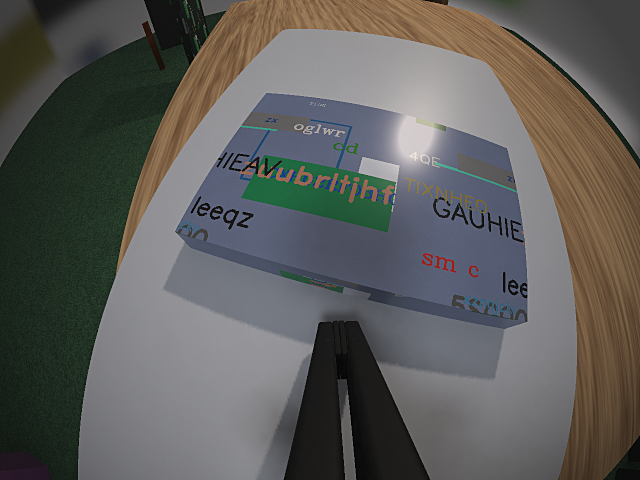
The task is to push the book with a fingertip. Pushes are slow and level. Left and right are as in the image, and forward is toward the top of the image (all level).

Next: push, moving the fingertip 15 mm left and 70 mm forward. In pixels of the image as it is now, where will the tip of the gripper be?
(307, 203)

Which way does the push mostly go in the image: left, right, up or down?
up

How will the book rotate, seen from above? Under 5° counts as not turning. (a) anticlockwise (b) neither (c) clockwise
c
